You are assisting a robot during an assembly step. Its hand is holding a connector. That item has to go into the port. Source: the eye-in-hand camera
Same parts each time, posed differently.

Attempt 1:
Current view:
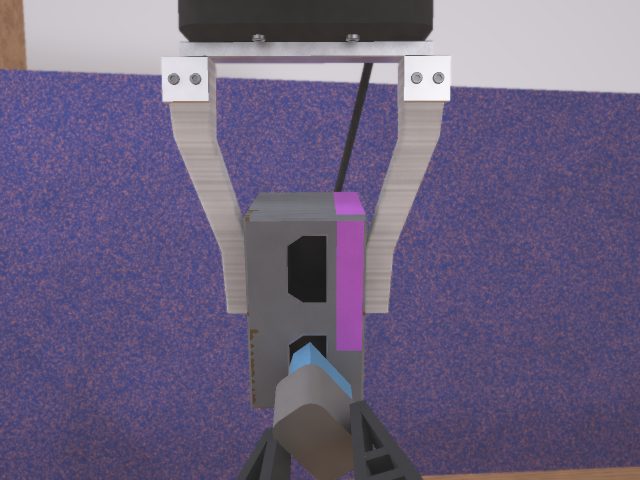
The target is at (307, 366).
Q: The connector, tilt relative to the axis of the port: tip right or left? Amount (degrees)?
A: Left, 1.6°
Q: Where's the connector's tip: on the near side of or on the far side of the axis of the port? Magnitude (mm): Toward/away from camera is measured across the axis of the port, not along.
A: Far side, 1.4 mm
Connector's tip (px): (317, 372)
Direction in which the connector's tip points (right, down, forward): [-0.03, -0.36, 0.93]

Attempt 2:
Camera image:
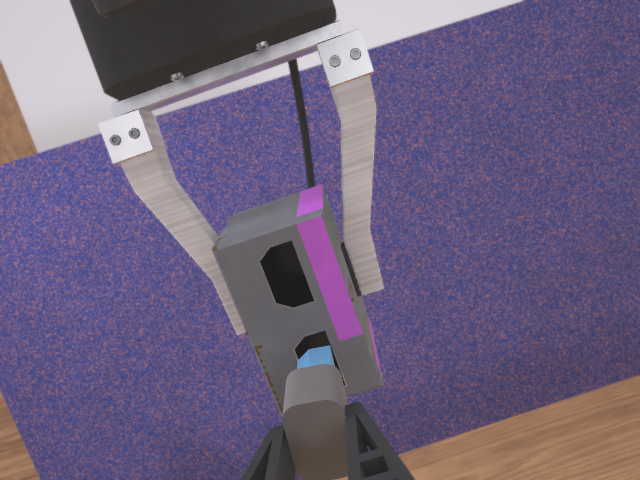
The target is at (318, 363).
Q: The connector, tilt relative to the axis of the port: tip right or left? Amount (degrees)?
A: 0.0°
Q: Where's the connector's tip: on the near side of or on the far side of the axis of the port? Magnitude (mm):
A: Far side, 0.1 mm
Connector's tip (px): (319, 376)
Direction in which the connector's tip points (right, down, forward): [0.00, -0.31, 0.95]

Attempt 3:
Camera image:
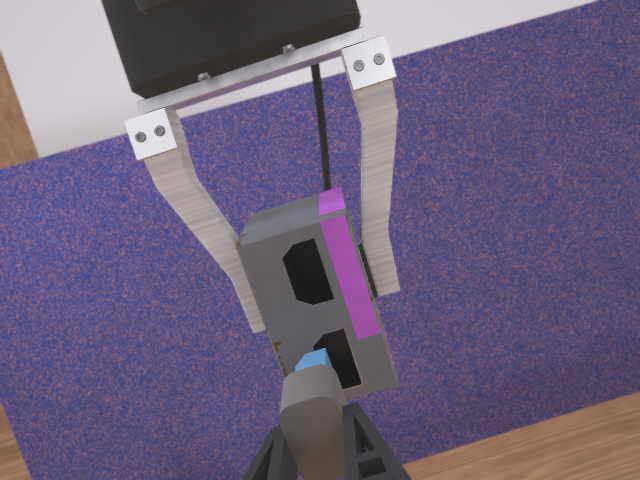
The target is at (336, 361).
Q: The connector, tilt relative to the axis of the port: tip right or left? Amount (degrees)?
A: 0.0°
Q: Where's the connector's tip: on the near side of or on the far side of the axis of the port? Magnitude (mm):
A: Far side, 1.6 mm
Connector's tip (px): (319, 380)
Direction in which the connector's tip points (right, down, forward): [0.00, -0.26, 0.97]

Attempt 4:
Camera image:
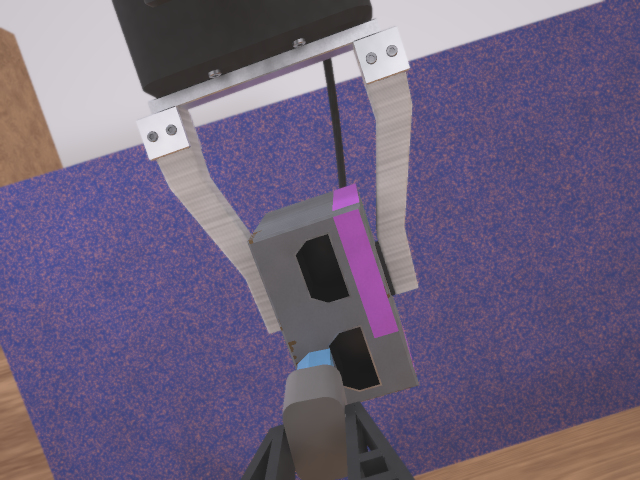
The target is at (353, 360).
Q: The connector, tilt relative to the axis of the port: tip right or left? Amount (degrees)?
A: Left, 2.0°
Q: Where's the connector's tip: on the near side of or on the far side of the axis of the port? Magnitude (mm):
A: Far side, 4.7 mm
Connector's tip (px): (319, 380)
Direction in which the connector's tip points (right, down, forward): [0.00, -0.26, 0.97]

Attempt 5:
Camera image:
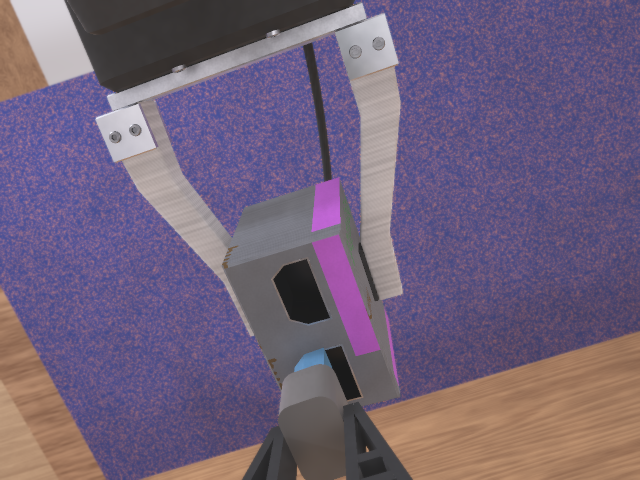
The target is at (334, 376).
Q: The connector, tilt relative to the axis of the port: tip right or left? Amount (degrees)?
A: Left, 1.2°
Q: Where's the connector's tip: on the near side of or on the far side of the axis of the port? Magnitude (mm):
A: Near side, 0.2 mm
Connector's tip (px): (319, 380)
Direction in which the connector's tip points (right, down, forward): [0.00, -0.26, 0.97]

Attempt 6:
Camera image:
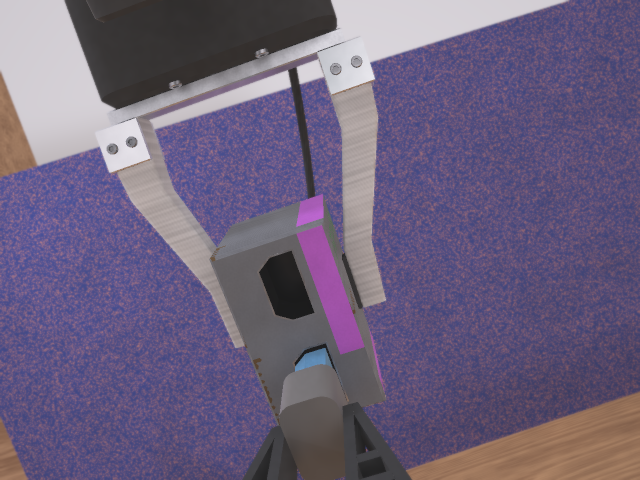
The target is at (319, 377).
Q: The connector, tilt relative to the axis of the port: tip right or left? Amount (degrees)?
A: 0.0°
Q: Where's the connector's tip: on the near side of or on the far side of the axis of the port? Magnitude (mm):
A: 0.0 mm
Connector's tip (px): (319, 380)
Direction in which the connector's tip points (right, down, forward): [0.00, -0.26, 0.97]

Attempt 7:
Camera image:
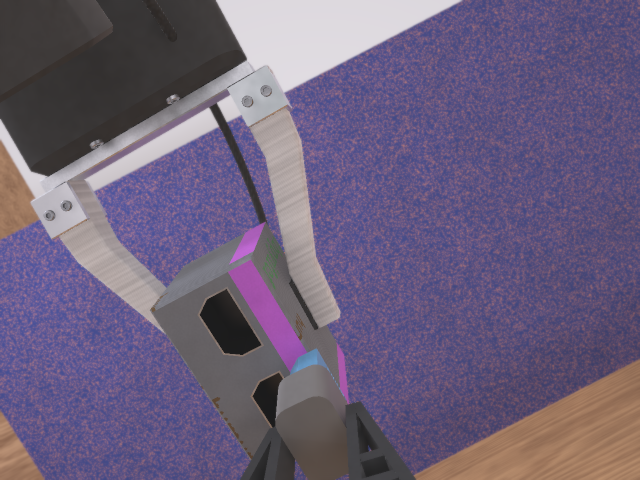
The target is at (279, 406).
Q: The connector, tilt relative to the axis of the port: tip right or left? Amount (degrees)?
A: Left, 1.2°
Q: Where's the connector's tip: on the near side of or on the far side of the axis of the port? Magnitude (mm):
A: Near side, 11.4 mm
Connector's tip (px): (316, 381)
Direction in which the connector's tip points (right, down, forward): [-0.03, -0.25, 0.97]

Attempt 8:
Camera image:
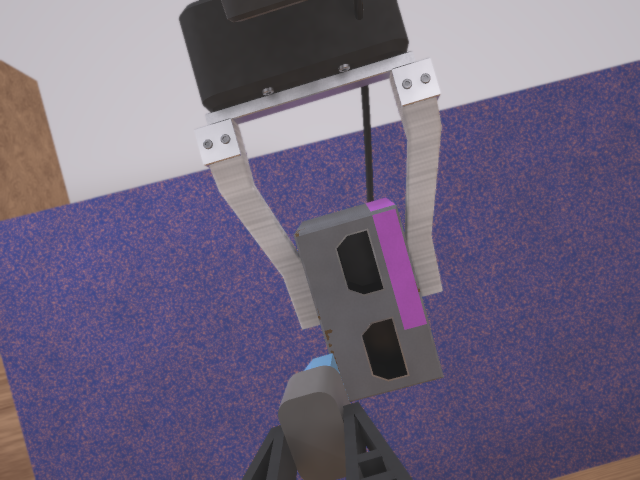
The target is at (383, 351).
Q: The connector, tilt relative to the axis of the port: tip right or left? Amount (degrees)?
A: Right, 3.2°
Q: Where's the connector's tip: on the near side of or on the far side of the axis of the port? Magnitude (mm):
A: Far side, 3.9 mm
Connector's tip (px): (326, 387)
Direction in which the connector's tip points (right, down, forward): [0.09, -0.17, 0.98]
